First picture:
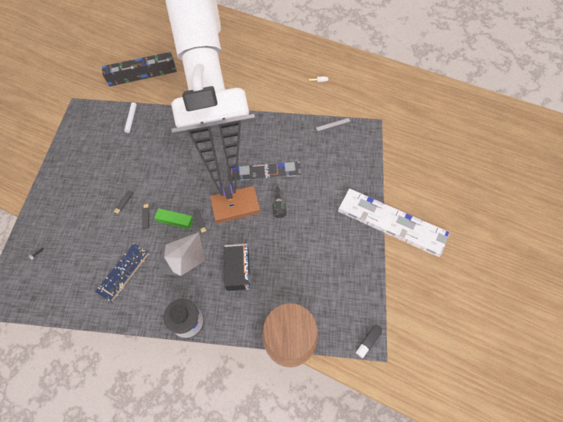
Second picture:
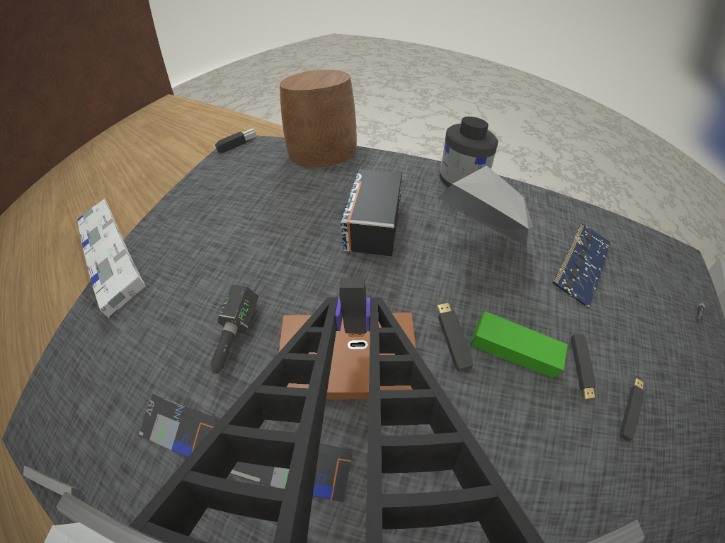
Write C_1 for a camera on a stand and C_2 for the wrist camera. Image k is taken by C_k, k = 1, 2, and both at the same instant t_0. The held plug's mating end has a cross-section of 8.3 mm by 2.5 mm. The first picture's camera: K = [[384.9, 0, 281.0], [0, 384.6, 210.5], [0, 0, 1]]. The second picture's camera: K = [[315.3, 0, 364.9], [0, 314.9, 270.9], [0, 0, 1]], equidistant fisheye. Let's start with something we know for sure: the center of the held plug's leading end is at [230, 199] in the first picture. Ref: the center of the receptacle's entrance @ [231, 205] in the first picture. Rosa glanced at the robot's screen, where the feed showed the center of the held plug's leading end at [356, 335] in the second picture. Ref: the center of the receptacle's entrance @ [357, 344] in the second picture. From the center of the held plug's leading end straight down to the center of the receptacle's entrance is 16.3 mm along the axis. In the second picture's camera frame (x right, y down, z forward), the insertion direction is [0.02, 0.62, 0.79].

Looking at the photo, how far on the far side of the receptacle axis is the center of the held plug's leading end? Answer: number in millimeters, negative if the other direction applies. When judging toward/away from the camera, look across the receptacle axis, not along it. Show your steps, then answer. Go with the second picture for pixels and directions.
The second picture: tip at [356, 335], receptacle at [357, 344]
The first picture: tip at [230, 199], receptacle at [231, 205]
Let g be the gap along the axis, d the offset away from the second picture's camera, and s the offset to the right in the second picture
s ≈ -0.2 mm
In the second picture it looks 4.8 mm out along the axis: 0.42 g + 0.91 d = 4.8
In the first picture it looks 9.8 mm out along the axis: 0.48 g - 0.88 d - 0.03 s = 9.8
Solving: g = 16.3 mm, d = -2.2 mm
Answer: -2.2
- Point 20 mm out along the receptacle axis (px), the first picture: [230, 199]
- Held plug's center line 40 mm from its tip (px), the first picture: [226, 187]
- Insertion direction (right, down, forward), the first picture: [0.01, 0.45, 0.89]
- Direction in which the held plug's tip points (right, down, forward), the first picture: [0.01, 0.45, 0.89]
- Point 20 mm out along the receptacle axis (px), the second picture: [356, 327]
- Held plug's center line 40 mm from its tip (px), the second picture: [352, 290]
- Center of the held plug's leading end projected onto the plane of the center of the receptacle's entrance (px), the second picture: [357, 348]
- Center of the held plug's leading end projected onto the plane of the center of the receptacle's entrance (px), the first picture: [231, 204]
